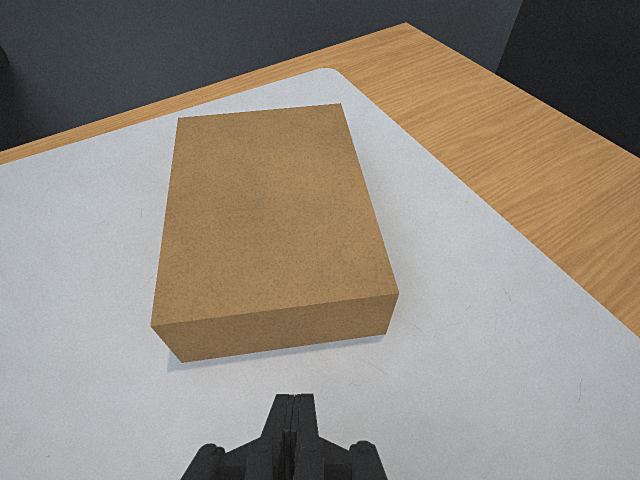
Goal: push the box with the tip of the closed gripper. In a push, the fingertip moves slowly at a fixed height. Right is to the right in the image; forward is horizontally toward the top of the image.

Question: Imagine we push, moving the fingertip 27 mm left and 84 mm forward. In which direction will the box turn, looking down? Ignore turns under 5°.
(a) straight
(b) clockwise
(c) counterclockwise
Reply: b
